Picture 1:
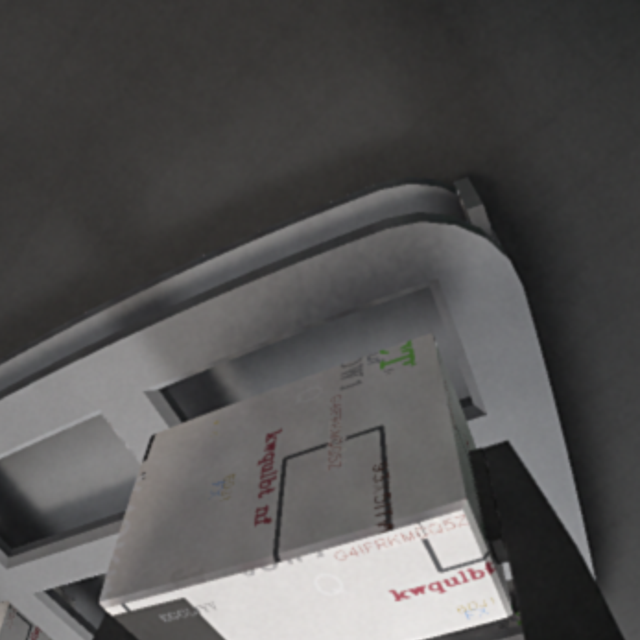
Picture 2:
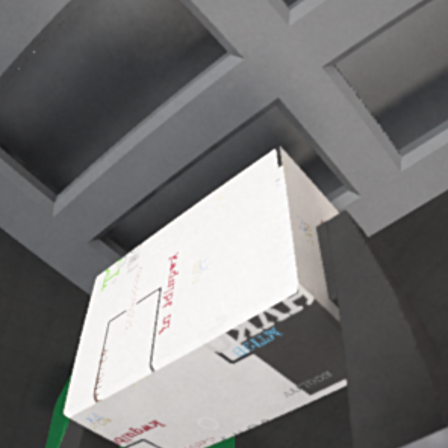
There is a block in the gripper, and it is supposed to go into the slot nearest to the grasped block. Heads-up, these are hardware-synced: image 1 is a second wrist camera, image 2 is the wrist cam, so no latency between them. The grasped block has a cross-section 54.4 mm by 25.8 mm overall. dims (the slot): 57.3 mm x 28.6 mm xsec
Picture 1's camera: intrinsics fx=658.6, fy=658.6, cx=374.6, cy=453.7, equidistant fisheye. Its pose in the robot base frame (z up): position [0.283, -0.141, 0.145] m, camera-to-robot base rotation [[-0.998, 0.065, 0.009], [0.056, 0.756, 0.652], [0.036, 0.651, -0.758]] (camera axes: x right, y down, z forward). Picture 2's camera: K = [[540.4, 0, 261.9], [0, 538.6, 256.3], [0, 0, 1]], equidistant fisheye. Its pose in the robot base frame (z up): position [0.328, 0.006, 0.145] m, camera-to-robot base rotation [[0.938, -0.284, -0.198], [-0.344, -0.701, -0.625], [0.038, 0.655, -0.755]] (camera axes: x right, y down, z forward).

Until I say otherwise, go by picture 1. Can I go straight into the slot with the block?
Yes. It's lined up and straight, so slide it straight in.
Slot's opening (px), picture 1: (315, 401)
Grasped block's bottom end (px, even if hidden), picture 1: (312, 437)
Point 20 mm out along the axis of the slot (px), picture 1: (311, 470)
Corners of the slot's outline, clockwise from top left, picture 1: (156, 395), (430, 291), (475, 410), (225, 491)
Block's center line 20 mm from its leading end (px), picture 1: (308, 516)
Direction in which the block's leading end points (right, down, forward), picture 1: [-0.04, -0.65, 0.76]
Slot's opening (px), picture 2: (218, 219)
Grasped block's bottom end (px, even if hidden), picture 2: (217, 250)
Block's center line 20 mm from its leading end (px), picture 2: (215, 315)
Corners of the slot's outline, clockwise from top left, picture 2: (97, 244), (276, 109), (349, 195), (175, 304)
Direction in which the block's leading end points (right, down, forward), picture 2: [-0.04, -0.66, 0.75]
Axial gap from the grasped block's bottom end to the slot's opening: 11.3 mm
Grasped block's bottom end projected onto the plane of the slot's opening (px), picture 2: (219, 220)
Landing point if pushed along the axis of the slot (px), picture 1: (314, 400)
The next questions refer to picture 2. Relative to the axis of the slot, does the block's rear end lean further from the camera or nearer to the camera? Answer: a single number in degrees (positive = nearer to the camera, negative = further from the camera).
0
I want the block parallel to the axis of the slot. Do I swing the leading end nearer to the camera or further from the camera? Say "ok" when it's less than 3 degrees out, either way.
ok
